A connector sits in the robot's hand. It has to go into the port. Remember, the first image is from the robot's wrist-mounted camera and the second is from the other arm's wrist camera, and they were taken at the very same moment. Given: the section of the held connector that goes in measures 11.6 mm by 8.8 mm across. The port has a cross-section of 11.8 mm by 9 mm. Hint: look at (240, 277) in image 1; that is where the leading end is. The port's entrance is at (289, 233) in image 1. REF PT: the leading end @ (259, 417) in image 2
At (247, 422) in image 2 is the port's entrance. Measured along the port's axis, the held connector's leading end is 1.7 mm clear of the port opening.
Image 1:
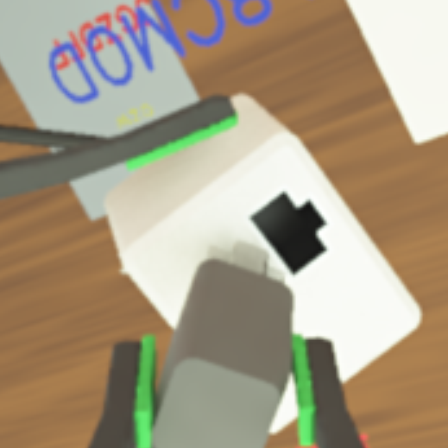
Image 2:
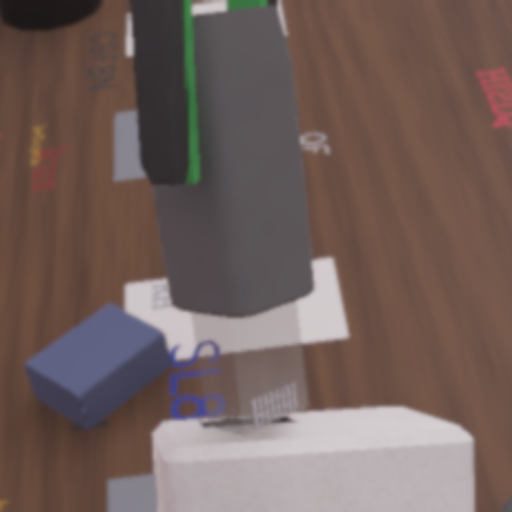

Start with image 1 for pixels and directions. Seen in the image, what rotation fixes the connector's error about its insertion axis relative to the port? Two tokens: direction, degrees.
clockwise 35
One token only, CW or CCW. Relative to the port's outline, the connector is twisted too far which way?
CCW
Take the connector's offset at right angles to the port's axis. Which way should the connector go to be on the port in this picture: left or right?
right
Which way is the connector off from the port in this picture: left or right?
left
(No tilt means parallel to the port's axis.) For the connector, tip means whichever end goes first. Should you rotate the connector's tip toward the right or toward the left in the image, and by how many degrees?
Toward the left, 14°
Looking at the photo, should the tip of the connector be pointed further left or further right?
It should be pointed further left.
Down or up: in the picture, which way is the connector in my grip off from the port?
down
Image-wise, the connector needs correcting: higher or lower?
Higher
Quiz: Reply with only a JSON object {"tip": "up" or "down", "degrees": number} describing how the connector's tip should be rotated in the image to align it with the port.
{"tip": "down", "degrees": 2}
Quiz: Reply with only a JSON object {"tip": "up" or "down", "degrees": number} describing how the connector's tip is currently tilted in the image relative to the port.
{"tip": "up", "degrees": 2}
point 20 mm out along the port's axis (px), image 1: (321, 273)
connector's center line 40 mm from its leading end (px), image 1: (220, 393)
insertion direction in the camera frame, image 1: [-0.18, -0.32, 0.93]
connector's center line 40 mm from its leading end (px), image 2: (214, 79)
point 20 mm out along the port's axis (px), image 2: (238, 271)
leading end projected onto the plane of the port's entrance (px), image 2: (259, 429)
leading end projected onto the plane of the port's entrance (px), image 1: (238, 274)
